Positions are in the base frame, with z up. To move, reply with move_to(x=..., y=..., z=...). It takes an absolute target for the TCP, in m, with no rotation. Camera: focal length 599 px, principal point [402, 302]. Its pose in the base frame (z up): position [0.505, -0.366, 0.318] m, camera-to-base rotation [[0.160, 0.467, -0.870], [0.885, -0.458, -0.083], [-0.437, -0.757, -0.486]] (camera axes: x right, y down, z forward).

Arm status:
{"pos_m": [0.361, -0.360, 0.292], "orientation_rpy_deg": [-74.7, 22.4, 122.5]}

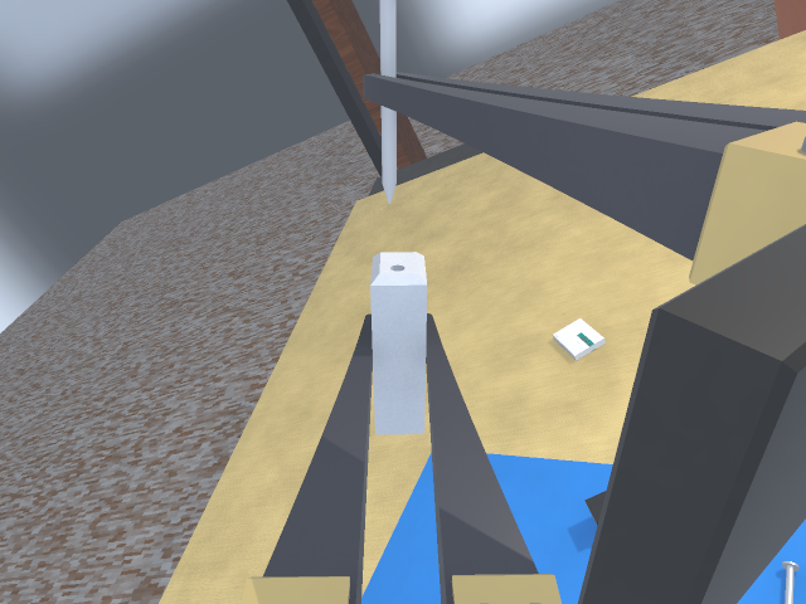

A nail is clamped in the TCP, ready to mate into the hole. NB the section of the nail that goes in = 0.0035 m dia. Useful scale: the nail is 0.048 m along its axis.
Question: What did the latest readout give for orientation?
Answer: [-74.7, 22.4, 122.5]
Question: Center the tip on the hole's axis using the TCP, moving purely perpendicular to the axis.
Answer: move_to(x=0.359, y=-0.358, z=0.291)
